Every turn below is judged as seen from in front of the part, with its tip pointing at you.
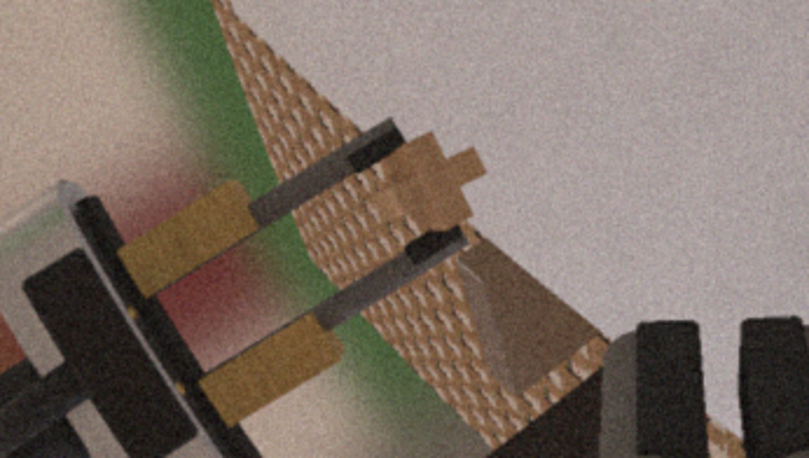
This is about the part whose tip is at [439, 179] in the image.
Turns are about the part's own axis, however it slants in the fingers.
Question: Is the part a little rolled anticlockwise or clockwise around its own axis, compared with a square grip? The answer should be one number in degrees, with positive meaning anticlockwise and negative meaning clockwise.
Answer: -5.6
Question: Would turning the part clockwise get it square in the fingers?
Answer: No
